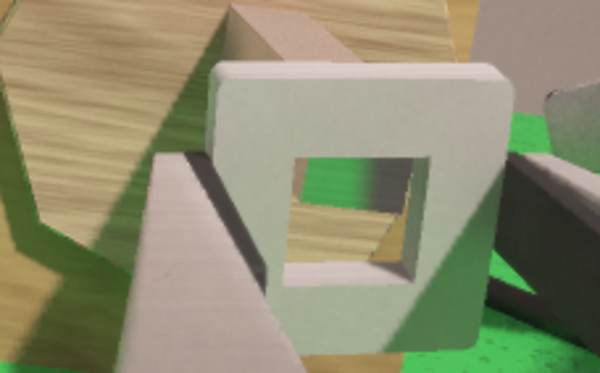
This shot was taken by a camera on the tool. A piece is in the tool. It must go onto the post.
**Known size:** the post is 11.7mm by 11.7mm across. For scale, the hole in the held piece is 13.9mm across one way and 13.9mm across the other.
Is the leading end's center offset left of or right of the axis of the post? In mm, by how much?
3 mm left

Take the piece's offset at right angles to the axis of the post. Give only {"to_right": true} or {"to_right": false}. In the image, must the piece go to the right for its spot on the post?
{"to_right": true}

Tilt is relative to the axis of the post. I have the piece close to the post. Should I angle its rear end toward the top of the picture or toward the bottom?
Top

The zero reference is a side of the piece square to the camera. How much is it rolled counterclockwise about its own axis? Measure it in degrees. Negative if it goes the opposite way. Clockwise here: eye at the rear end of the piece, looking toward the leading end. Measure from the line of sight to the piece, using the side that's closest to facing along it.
-33

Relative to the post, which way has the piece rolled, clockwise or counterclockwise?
counterclockwise

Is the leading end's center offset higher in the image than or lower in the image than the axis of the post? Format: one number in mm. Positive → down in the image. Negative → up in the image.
3
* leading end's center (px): (344, 200)
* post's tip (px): (362, 157)
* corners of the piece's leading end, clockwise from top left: (209, 60), (498, 62), (461, 325), (190, 331)
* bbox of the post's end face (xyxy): [299, 97, 423, 214]
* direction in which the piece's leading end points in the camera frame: [0.00, -0.26, 0.97]

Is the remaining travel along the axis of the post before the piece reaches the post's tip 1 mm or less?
no
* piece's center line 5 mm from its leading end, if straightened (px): (355, 215)
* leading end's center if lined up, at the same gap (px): (377, 174)
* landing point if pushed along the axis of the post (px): (329, 182)
